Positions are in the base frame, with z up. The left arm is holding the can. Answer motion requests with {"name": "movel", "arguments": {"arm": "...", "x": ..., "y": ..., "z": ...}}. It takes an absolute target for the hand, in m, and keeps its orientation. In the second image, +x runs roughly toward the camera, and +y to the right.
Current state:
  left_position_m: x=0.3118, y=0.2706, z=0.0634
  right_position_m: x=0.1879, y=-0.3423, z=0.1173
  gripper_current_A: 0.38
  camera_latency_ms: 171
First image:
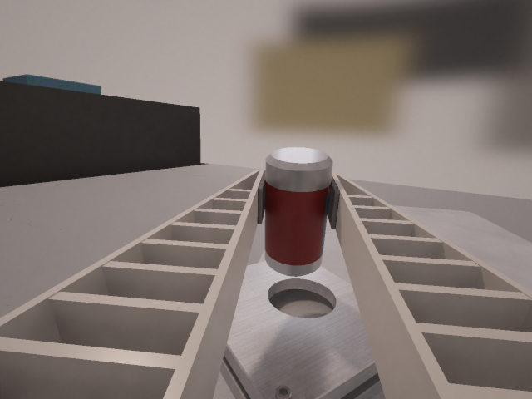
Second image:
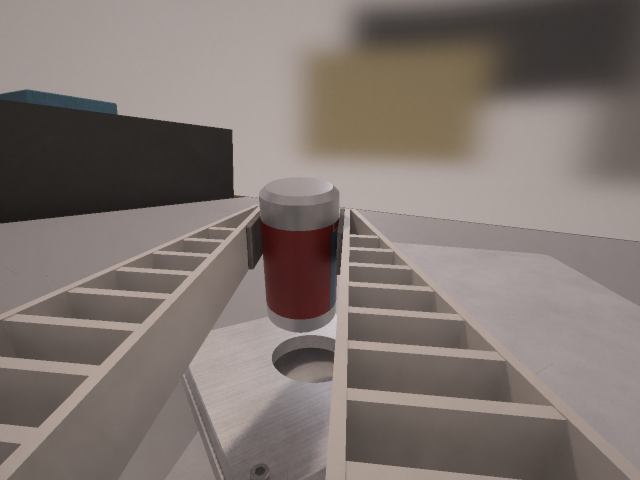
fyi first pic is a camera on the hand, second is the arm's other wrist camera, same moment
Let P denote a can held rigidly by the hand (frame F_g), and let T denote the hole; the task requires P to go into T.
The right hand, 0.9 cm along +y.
{"name": "movel", "arguments": {"arm": "right", "x": 0.1879, "y": -0.3333, "z": 0.1173}}
